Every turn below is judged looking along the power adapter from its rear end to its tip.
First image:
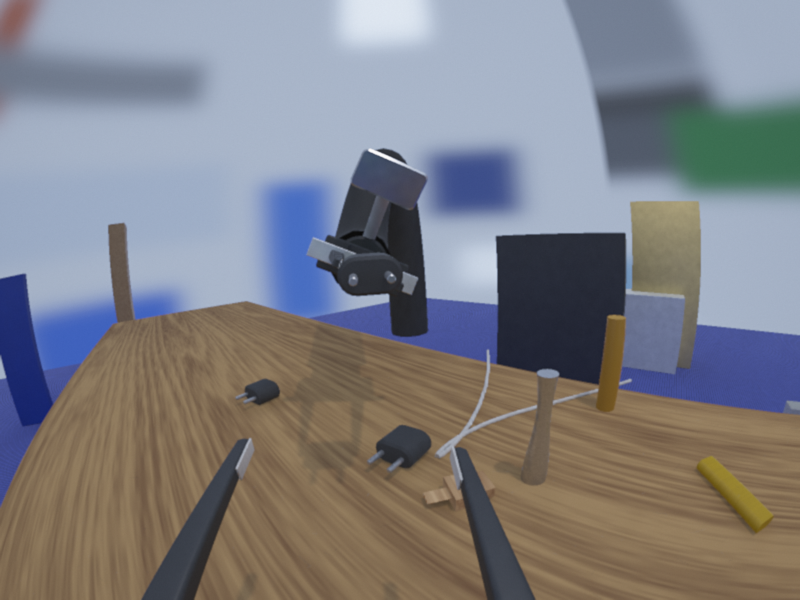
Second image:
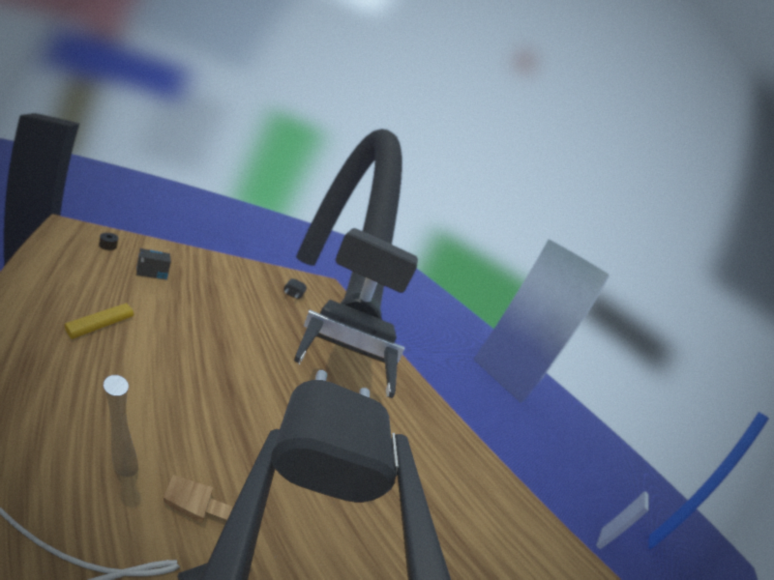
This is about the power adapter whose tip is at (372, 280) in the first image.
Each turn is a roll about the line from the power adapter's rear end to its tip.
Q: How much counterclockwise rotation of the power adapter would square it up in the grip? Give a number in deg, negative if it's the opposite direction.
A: 25.0

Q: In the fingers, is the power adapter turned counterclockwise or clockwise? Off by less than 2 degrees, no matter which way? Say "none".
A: Clockwise

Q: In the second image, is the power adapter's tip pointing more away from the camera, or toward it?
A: Away
